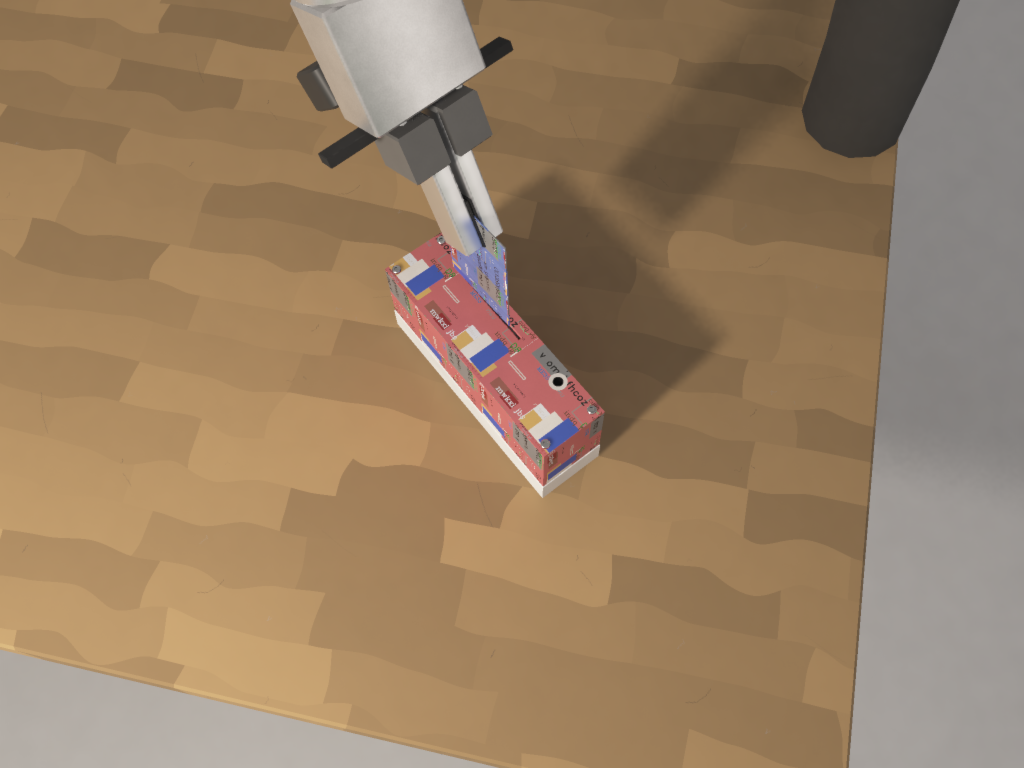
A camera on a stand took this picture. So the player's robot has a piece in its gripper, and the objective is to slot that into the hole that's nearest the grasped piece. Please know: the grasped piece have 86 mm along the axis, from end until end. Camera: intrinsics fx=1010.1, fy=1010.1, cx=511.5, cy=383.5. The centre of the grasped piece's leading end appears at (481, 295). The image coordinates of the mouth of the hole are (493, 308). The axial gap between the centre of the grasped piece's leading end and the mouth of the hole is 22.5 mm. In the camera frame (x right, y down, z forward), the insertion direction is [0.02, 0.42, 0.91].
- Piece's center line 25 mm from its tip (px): (479, 274)
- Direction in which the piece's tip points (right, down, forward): [0.02, 0.41, 0.91]
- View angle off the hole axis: 29 degrees
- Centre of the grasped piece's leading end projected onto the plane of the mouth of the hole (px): (482, 313)
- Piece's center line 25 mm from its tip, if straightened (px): (479, 274)

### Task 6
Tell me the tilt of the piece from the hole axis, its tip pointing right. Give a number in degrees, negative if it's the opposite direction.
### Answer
0

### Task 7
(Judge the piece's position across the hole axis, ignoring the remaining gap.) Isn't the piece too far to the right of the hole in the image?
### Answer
No

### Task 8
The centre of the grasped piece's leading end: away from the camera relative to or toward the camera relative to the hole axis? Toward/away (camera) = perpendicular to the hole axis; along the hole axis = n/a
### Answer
Toward

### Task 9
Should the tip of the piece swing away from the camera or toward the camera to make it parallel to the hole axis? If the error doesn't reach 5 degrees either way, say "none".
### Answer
none

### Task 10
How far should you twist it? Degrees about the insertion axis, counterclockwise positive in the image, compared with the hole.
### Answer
-2
